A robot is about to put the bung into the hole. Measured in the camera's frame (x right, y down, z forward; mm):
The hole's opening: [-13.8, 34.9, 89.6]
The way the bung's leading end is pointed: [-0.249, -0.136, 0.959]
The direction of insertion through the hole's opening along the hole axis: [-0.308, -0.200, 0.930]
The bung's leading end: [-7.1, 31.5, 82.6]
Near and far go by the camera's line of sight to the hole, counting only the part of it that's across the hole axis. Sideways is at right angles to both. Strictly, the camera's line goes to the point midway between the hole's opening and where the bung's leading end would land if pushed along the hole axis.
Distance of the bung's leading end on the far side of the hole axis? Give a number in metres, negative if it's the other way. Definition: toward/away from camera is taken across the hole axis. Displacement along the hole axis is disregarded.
-0.0034
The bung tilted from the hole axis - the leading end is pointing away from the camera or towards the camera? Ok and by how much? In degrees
5° away
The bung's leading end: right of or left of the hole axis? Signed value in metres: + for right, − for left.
0.0055
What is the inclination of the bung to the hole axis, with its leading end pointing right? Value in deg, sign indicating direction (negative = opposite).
2
